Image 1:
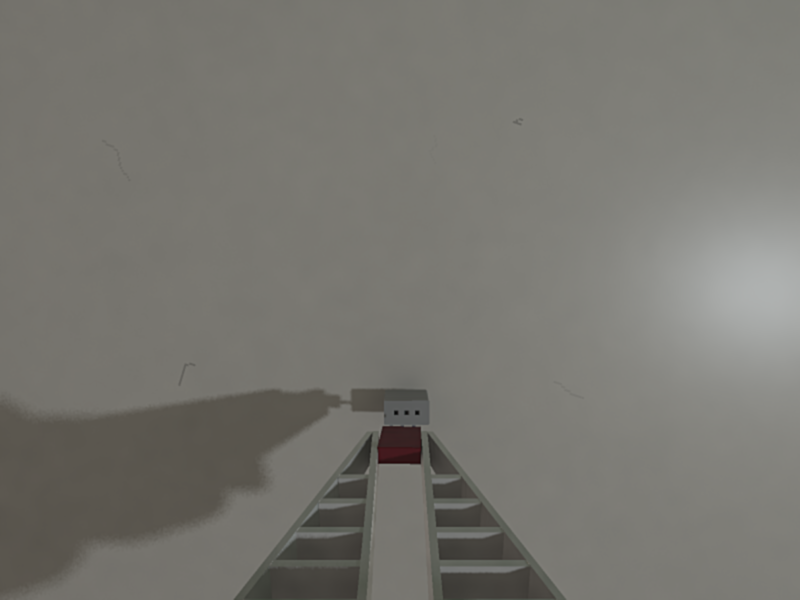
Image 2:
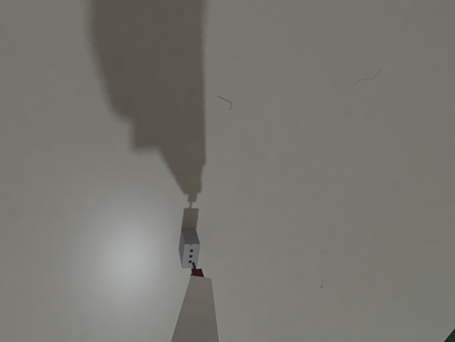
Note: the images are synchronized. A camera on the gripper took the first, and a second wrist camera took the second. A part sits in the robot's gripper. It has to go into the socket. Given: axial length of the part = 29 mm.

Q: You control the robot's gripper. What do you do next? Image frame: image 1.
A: Swing the part's back end 2° farther from the camera, pivoting on its tip. Shift the part 0.15 cm right and 0.11 cm closer to the camera. Then guide it straight in.
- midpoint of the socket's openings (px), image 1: (406, 412)
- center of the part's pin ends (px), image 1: (402, 427)
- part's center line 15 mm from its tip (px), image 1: (400, 440)
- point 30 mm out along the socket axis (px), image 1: (407, 441)
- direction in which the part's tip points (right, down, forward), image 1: [0.03, -0.04, 1.00]
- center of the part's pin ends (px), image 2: (192, 269)
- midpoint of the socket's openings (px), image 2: (190, 256)
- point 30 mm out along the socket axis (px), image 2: (200, 297)
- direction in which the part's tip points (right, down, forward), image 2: [-0.28, -0.35, 0.90]
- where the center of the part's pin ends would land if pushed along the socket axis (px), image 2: (189, 254)
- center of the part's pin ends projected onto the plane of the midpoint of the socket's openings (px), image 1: (402, 416)
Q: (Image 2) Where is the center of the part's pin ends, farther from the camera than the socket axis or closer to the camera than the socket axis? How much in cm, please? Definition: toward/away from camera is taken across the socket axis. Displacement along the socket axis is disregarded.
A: 0.17 cm closer
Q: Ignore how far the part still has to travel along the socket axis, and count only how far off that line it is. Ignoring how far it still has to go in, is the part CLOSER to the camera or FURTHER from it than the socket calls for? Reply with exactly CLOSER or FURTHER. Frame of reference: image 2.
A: CLOSER
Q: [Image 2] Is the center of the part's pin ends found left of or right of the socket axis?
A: left
